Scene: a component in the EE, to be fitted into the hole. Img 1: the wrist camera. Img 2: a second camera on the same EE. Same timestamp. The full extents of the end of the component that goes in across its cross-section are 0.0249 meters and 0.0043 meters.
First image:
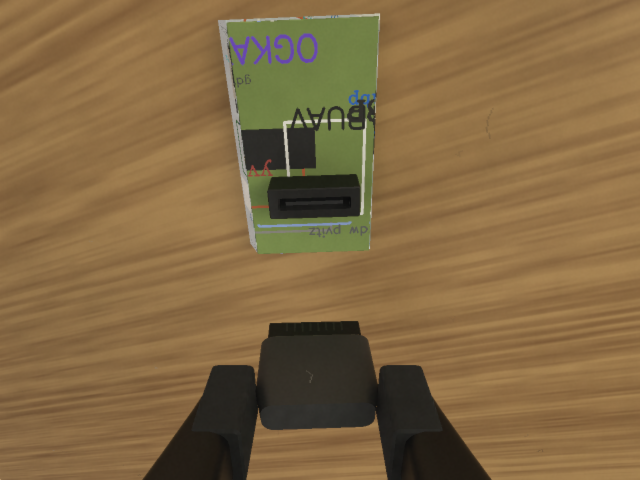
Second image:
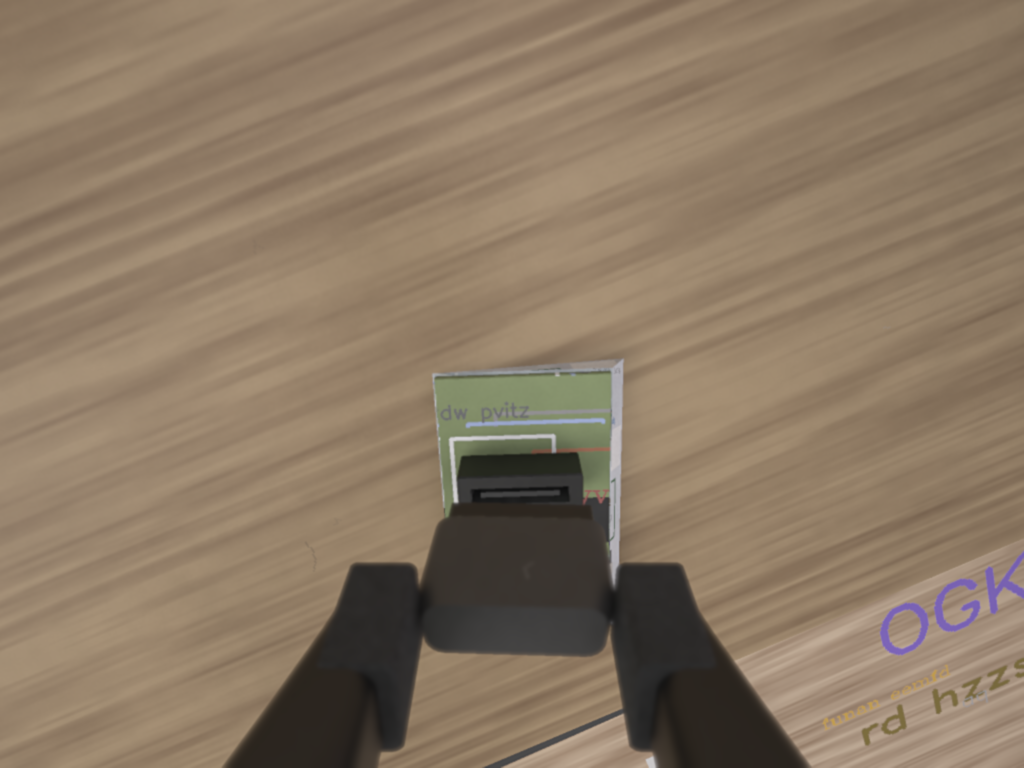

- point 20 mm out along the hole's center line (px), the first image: (314, 231)
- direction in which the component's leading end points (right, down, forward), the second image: [0.04, -0.35, 0.94]
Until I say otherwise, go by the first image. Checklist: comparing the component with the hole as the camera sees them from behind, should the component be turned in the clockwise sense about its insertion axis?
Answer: No
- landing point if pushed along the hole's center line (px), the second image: (520, 424)
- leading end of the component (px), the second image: (521, 513)
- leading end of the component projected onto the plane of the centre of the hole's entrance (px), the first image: (314, 251)
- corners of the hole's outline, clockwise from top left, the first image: (277, 198), (350, 196), (350, 208), (278, 211)
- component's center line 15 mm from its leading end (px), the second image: (518, 566)
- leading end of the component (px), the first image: (314, 327)
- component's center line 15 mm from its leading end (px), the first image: (316, 367)
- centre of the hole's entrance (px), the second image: (520, 495)
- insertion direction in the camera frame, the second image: [0.00, -0.32, 0.95]
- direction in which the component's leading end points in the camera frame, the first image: [-0.04, -0.50, 0.87]
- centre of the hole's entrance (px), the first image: (314, 203)
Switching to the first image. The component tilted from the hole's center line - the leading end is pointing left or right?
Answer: left
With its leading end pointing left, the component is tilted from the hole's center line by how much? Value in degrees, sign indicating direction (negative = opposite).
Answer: 2
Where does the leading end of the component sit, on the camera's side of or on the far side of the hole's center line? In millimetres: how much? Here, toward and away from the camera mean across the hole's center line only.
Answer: 19.5 mm to the far side
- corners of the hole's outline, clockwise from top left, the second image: (469, 488), (570, 486), (570, 502), (471, 505)
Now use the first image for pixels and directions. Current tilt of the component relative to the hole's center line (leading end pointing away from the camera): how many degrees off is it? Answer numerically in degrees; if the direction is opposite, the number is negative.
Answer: 1
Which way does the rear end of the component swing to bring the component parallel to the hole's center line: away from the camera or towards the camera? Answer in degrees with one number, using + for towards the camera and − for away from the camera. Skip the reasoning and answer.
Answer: -1
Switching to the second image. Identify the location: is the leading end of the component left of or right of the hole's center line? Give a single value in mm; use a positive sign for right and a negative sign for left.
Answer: 0.2
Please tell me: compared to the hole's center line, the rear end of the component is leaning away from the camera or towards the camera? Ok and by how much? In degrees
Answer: 1° away
